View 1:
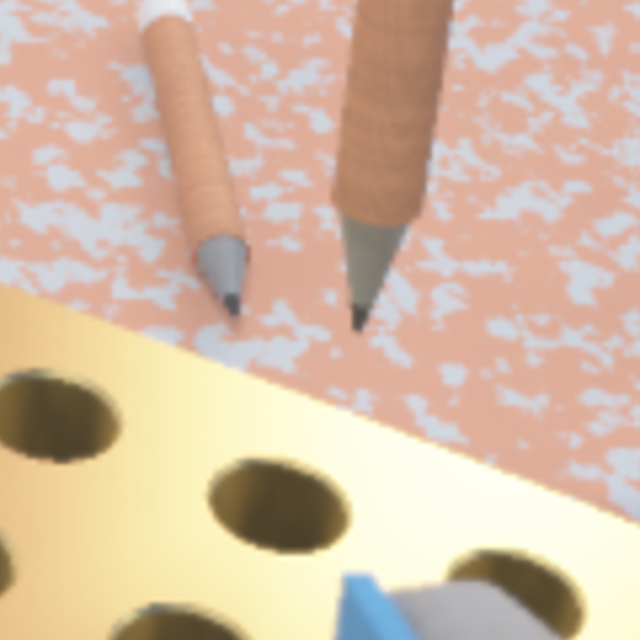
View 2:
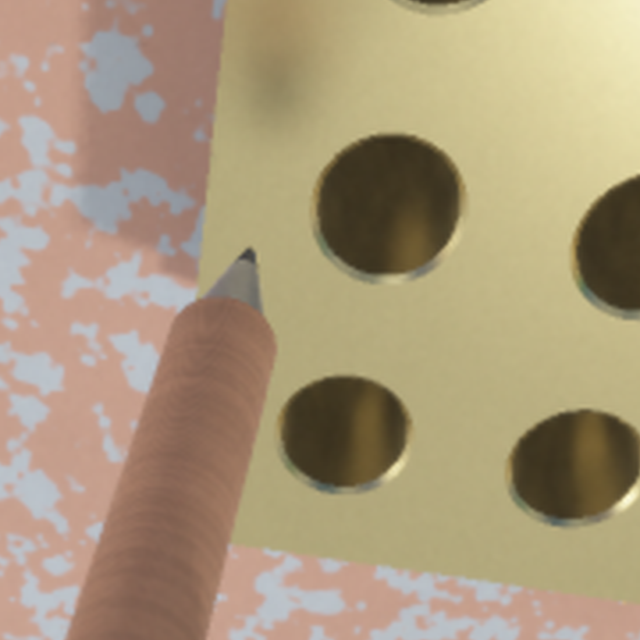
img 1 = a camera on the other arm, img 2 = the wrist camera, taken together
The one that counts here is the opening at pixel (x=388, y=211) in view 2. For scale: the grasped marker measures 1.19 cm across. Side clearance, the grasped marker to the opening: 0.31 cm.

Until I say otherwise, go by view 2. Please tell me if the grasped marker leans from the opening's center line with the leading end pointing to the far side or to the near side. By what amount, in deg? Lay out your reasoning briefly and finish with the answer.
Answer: If it were straight, the grasped marker would be seen about 26° from end-on
It's seen about 31° from end-on
Its rear end leans 31 - 26 = 5° to the far side, so its leading end points to the near side
=> 5° to the near side
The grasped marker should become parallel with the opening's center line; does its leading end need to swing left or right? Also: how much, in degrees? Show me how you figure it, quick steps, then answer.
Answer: Leading end at [249, 251]
50 mm back along its center line: [168, 529]
If it were straight, that would be at [202, 498]
The difference has a component of 32.0 px left
At about 10.71 px/mm, that's 32.0 / 10.71 = 3.0 mm
Its rear end leans asin(3.0 / 50) = 3° that way, so its leading end points right
=> 3° left
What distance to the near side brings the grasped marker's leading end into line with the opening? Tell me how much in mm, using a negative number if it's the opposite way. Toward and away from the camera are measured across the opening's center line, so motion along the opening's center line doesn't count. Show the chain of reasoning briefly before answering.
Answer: View 2: leading end at [249, 251], opening at [388, 211]
View 1: leading end at [357, 330], opening at [280, 504]
Let g be the gap along the axis, d the offset away from view 2's camera, and s the offset to the right in view 2
s ≈ -16.0 mm
In view 2 it looks 4.3 mm out along the axis: 0.41 g + 0.91 d + 0.09 s = 4.3
In view 1 it looks 24.5 mm out along the axis: 0.77 g + 0.11 d - 0.63 s = 24.5
Solving: g = 19.1 mm, d = -2.3 mm
=> -2.3
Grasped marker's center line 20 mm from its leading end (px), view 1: [377, 197]
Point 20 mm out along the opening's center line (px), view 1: [308, 385]
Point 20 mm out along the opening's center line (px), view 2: [384, 286]
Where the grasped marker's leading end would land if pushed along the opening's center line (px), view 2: [263, 183]
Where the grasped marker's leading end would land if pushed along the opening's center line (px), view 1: [330, 440]
